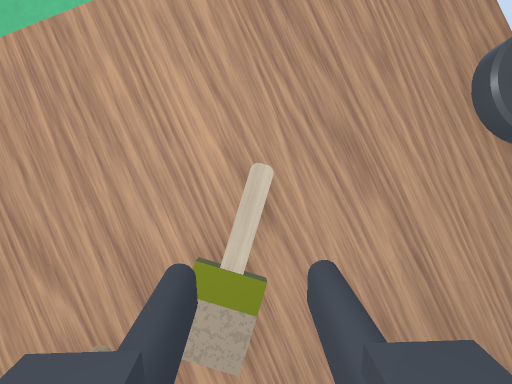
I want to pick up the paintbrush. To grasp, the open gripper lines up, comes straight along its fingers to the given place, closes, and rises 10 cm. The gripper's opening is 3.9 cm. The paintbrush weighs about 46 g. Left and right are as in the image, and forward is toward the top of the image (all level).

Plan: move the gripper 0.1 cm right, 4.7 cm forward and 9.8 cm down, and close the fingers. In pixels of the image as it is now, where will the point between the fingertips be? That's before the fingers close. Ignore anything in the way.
(252, 179)

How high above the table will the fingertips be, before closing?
1.4 cm

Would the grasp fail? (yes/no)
yes

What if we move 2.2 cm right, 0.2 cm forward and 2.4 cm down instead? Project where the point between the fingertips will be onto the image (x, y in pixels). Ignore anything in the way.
(300, 263)

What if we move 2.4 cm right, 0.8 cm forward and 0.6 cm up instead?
(323, 269)
